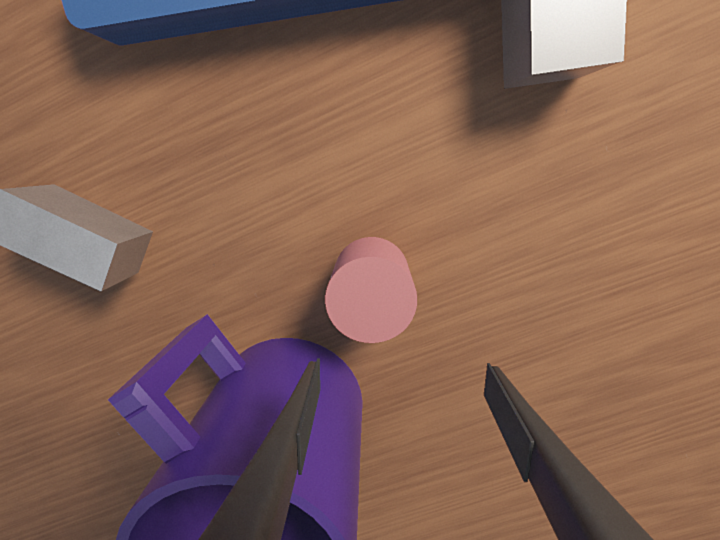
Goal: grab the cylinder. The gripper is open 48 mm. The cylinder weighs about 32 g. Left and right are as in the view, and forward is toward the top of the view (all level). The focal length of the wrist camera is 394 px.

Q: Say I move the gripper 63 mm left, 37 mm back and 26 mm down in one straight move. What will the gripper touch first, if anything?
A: The mug

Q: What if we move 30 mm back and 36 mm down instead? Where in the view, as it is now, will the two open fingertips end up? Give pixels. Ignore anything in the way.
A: (333, 394) and (453, 398)

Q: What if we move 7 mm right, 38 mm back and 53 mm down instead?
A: (352, 386) and (459, 389)

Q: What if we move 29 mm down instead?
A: (330, 332) and (463, 336)

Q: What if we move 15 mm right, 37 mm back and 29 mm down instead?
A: (371, 421) and (496, 424)

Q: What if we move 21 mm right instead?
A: (392, 376) and (558, 380)

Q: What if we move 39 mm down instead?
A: (333, 320) and (457, 323)

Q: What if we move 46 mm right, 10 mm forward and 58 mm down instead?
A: (445, 283) and (560, 285)

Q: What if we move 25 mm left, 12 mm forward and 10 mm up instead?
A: (217, 354) and (401, 358)
